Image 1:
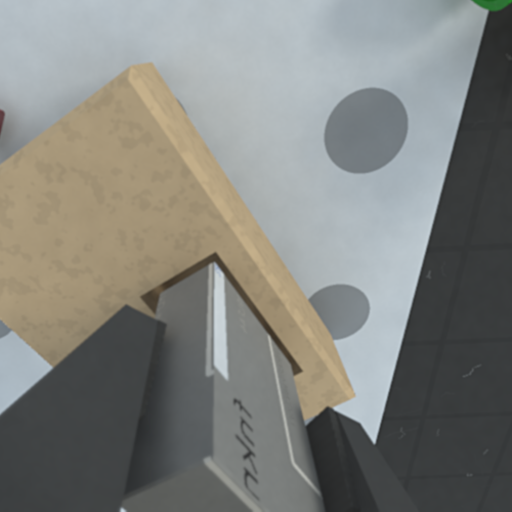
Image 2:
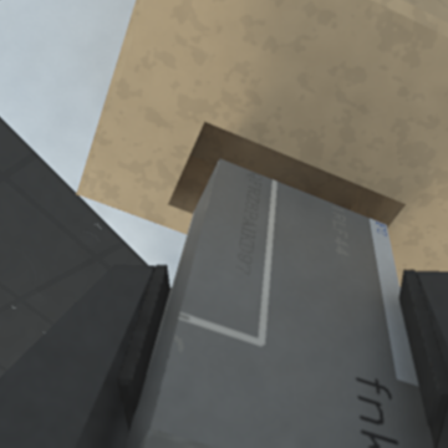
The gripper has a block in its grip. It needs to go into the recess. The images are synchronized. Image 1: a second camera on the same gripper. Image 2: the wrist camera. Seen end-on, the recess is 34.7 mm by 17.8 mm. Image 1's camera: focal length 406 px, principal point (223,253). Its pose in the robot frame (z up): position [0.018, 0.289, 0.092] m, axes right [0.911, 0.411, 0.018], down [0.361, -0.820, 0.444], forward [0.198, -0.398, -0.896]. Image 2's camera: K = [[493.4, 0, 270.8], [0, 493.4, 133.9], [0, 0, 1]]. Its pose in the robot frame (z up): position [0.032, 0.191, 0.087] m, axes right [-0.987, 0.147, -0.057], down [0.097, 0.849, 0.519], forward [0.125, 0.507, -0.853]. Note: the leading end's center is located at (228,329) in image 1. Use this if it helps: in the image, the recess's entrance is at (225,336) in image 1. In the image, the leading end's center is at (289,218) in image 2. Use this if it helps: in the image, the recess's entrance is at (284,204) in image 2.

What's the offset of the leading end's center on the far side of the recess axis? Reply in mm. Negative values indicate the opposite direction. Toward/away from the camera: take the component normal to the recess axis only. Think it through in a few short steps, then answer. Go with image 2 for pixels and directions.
Image 2: leading end at (289,218), recess at (284,204)
Image 1: leading end at (228,329), recess at (225,336)
Let g be the gap along the axis, d the offset away from image 2's camera, and s the offset to the right in image 2
s ≈ 0.8 mm
In image 2 it looks 2.2 mm out along the axis: 0.64 g + 0.77 d - 0.01 s = 2.2
In image 1 it looks -1.2 mm out along the axis: 0.61 g - 0.64 d - 0.46 s = -1.2
Solving: g = 0.9 mm, d = 2.1 mm
=> +2.1
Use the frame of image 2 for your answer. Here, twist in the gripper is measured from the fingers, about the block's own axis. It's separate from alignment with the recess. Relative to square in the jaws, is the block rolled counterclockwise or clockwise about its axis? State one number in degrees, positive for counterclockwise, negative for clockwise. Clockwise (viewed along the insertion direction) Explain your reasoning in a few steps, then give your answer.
Across its leading end, its midline runs from (206,186) to (367,248)
Square in the fingers, that would run from (200,215) to (379,221)
So it's rolled about 25° clockwise
=> -25
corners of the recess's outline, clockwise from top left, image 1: (139,296), (215,251), (303,371), (234,404)
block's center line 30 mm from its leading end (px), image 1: (235,465)
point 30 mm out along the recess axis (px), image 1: (231,470)
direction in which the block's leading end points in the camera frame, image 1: [-0.02, -0.44, 0.90]
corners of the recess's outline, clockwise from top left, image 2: (204,121), (406,204), (351,273), (167,204)
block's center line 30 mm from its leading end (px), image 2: (282,396)
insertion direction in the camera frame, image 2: [0.06, -0.52, 0.85]
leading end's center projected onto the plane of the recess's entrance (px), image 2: (289,215)
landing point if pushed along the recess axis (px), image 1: (228,327)
